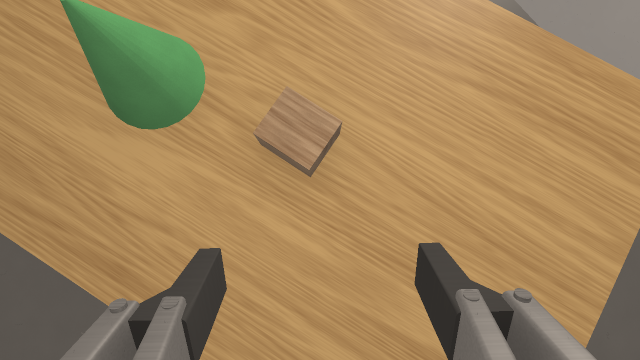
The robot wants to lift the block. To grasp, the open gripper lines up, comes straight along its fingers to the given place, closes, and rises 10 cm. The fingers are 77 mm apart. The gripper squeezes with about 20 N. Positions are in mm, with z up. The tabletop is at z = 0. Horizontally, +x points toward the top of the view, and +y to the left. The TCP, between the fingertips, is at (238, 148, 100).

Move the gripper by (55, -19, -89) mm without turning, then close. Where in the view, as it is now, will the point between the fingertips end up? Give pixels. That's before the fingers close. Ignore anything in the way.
(347, 170)

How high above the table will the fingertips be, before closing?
10 mm

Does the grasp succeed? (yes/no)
no
